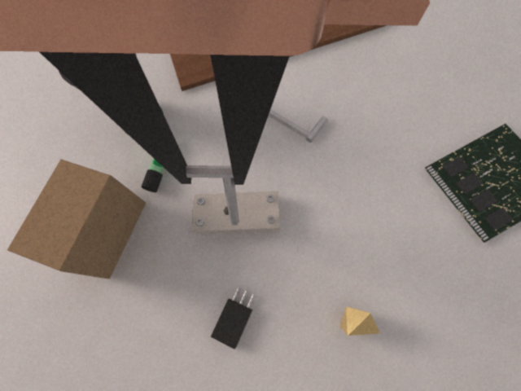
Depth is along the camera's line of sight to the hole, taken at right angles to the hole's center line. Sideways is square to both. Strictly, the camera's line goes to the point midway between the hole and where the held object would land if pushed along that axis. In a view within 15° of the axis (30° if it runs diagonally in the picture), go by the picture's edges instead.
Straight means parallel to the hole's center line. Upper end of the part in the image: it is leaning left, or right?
right
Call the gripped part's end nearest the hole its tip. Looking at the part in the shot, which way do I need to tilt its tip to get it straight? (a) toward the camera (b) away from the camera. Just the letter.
b
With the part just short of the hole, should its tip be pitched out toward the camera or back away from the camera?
Back away from the camera
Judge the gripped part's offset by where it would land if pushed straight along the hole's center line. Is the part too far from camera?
No
